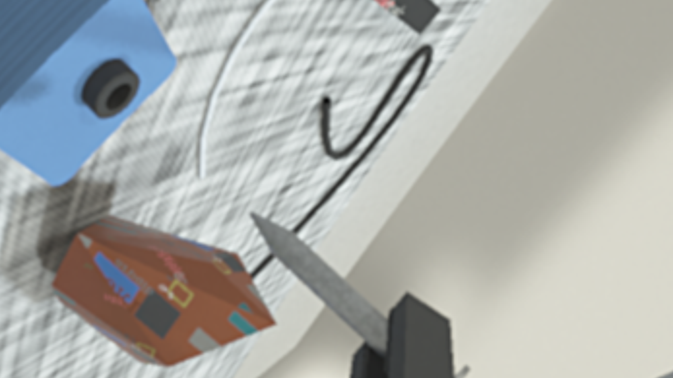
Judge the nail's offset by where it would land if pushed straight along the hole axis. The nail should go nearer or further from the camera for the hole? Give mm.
Nearer, 6.4 mm.
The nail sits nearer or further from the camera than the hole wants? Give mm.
Further, 6.4 mm.
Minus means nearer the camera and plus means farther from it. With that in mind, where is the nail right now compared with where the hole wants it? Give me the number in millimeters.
+6.4 mm
